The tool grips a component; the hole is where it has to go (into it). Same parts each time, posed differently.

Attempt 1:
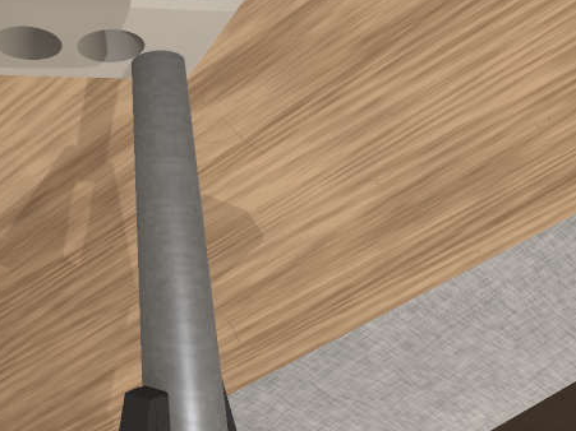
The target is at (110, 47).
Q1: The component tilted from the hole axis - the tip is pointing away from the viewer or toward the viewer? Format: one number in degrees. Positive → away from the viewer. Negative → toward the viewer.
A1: 0
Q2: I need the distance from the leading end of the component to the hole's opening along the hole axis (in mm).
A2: 0.3

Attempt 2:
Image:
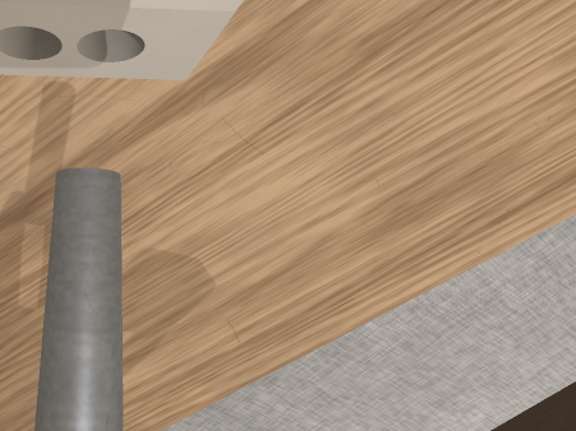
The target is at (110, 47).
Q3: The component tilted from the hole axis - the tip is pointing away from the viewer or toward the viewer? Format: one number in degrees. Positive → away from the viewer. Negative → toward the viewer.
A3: 3
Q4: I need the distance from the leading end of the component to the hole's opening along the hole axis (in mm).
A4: 30.4

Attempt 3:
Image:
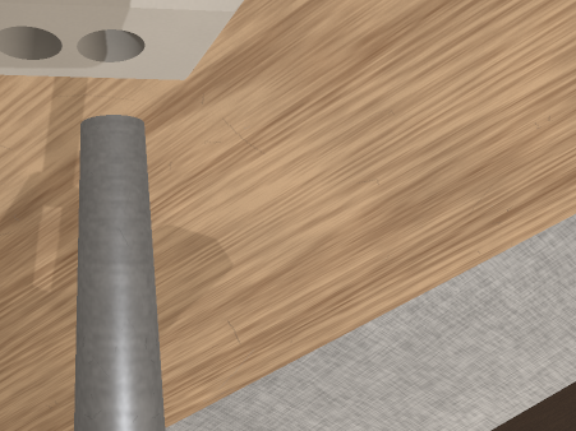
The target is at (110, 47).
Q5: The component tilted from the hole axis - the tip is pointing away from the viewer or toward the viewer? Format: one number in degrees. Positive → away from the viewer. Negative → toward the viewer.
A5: 0
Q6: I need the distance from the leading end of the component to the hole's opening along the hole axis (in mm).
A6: 20.1

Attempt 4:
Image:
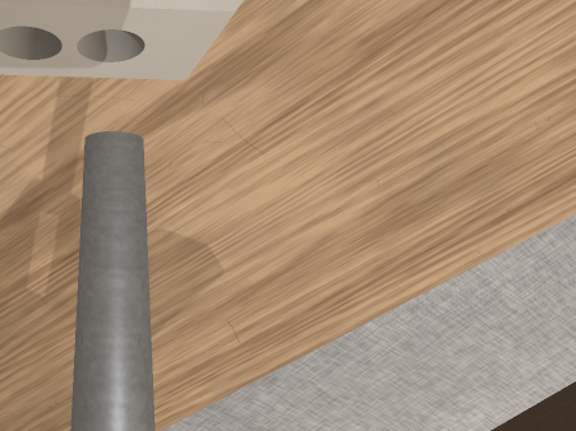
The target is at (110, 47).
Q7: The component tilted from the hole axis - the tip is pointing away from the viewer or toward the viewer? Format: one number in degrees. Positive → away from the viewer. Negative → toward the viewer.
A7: 2
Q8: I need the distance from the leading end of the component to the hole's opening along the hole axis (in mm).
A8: 21.5

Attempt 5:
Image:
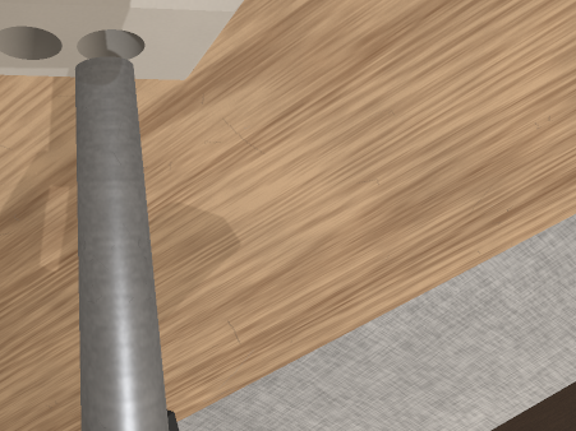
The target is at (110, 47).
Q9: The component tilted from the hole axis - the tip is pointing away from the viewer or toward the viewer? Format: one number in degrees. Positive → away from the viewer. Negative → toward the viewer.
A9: -3
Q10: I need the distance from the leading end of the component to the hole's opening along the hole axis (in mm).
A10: 6.0
